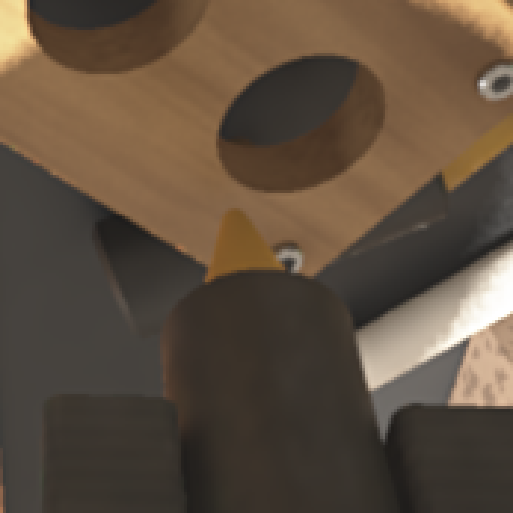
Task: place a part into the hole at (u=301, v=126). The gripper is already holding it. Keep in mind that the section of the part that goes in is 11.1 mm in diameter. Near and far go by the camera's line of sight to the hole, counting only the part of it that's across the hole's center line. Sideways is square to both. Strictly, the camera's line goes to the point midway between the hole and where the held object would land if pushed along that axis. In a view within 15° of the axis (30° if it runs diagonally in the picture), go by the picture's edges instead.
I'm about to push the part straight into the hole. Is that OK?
No. Swing the part's rear end 9° to the right and 8° away from the viewer, pivoting on its tip. Move the part 9.4 mm to the right and 4.7 mm toward the viewer. Then push it straight in.
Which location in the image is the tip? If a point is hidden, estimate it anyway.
(234,217)
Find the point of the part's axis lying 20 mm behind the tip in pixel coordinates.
(259,360)
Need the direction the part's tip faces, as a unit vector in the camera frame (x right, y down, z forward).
[0.05, -0.60, 0.80]
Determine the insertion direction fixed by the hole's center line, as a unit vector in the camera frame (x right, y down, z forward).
[-0.15, -0.64, 0.75]
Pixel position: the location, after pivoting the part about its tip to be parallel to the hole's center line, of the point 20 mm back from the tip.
(303,368)
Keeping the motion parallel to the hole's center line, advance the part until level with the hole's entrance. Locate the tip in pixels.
(227,201)
